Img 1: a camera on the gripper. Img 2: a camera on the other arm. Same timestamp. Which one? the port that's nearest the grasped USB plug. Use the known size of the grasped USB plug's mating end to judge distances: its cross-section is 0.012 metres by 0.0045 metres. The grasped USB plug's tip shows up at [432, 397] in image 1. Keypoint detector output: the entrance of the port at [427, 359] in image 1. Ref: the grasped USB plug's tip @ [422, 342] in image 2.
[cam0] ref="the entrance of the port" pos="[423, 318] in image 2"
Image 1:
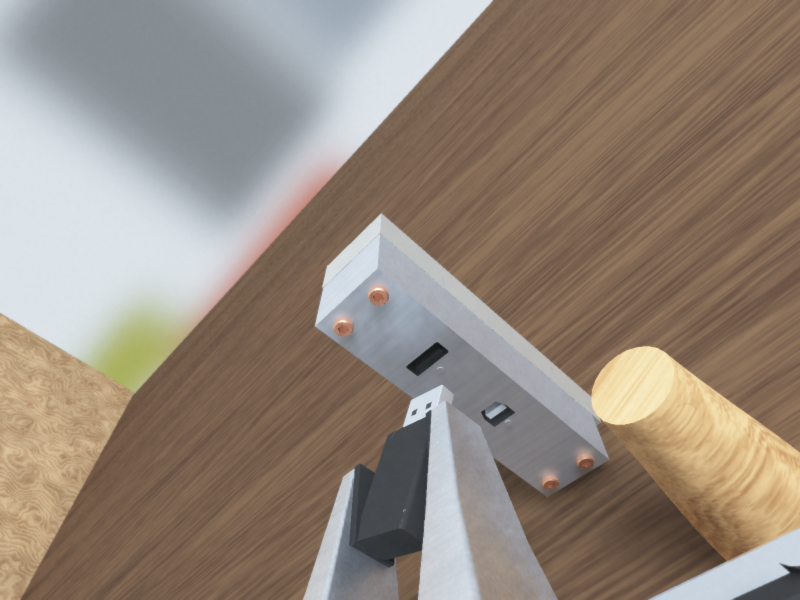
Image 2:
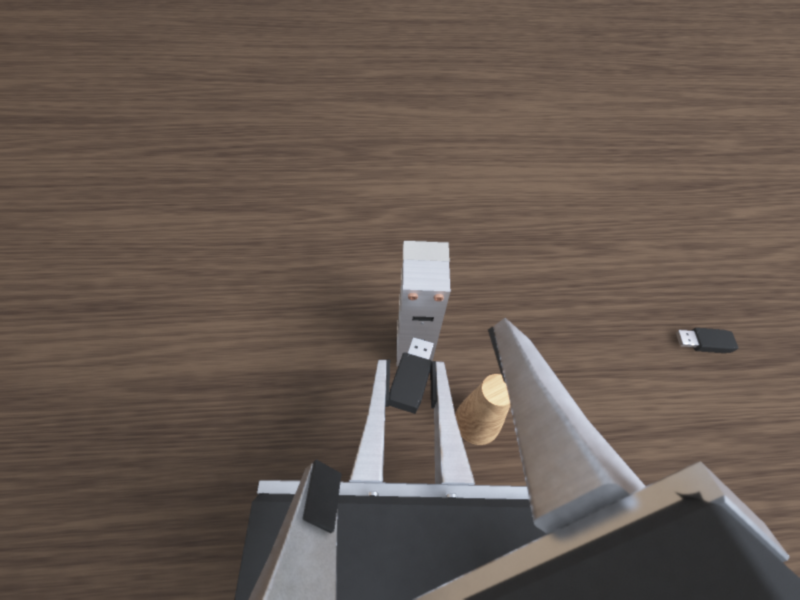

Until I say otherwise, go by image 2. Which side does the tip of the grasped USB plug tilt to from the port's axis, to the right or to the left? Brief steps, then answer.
Tip at [422, 342]
30 mm back along its center line: [408, 388]
If it were straight, that would be at [423, 392]
The difference has a component of 15.2 px to the left
At about 1.89 px/mm, that's 15.2 / 1.89 = 8.0 mm
Its tail end leans asin(8.0 / 30) = 15° that way, so its tip points to the right
So: Right

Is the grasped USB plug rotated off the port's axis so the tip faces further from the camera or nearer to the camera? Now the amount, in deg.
6° further

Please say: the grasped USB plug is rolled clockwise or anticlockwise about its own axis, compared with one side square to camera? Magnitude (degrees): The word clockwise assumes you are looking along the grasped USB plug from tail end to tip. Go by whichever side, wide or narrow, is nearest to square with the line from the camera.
4° anticlockwise

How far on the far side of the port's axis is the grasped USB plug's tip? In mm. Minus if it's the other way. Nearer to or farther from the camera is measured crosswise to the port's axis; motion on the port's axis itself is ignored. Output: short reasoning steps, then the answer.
Image 2: tip at [422, 342], port at [423, 318]
Image 1: tip at [432, 397], port at [427, 359]
Let g be the gap along the axis, d the offset away from image 2's camera, and s the offset to the right in image 2
s ≈ -0.1 mm
In image 2 it looks 13.3 mm out along the axis: 0.87 g + 0.5 d = 13.3
In image 1 it looks 0.8 mm across the axis (right is positive): 0.74 d + 0.68 s = 0.8
Solving: g = 14.6 mm, d = 1.2 mm
So: 1.2
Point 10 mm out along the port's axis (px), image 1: [428, 382]
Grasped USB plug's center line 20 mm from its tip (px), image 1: [414, 461]
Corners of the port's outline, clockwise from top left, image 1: [405, 367], [437, 341], [449, 351], [417, 376]
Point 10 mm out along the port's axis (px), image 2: [423, 333]
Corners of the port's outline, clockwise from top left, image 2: [412, 316], [434, 317], [433, 321], [412, 320]
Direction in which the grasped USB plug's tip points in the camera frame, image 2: [0.30, -0.76, 0.58]
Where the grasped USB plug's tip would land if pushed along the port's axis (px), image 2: [422, 319]
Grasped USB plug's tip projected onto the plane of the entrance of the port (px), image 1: [430, 361]

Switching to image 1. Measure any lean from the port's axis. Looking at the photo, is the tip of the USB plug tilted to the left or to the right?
To the right.

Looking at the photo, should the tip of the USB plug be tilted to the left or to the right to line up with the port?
To the left.
